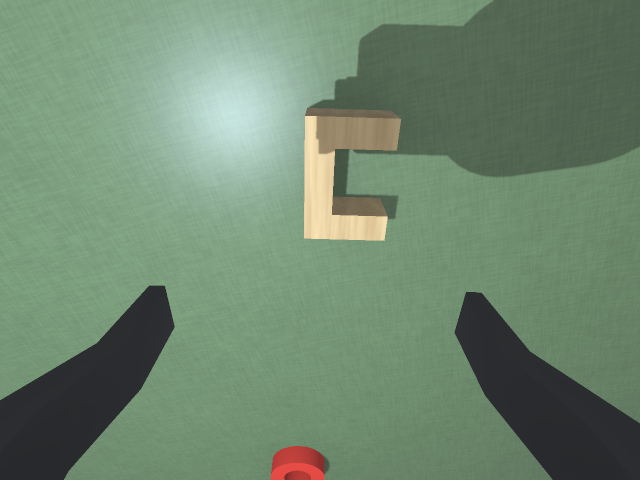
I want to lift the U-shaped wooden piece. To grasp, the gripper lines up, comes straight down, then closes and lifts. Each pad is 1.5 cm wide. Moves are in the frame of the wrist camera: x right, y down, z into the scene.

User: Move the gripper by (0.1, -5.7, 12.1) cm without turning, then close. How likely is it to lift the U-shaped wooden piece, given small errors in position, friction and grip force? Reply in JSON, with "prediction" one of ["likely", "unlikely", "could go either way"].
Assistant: {"prediction": "could go either way"}

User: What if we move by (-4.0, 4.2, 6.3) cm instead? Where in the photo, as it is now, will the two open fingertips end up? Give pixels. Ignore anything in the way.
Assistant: (143, 370) and (317, 373)

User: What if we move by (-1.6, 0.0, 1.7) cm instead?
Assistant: (145, 296) and (390, 302)

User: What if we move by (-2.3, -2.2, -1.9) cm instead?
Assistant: (28, 222) and (392, 230)
